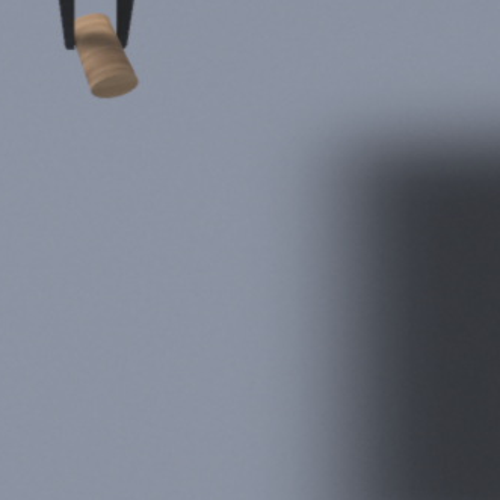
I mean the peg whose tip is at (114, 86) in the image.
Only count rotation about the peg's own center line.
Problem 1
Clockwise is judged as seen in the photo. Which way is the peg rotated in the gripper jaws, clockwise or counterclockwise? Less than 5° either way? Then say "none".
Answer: counterclockwise
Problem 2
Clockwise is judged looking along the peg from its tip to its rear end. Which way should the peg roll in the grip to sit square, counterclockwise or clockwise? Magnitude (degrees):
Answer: clockwise, 12°
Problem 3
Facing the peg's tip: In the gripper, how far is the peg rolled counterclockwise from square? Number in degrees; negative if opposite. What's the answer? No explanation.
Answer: 12
